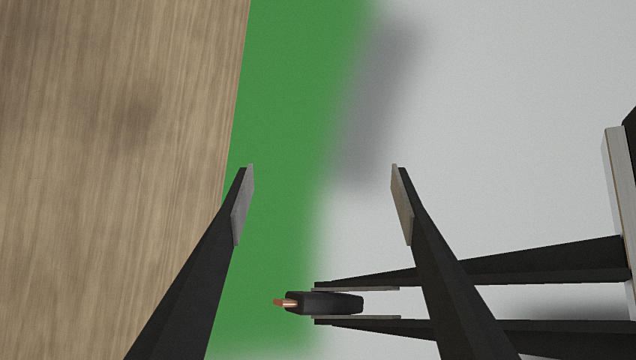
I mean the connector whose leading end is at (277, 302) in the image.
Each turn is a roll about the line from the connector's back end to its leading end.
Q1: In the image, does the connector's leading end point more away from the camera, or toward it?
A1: toward

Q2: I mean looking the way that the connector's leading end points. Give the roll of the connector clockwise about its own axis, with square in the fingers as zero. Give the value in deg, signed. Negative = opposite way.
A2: -8.0

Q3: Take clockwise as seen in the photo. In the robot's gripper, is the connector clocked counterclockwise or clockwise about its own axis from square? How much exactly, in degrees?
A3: clockwise, 8.0°
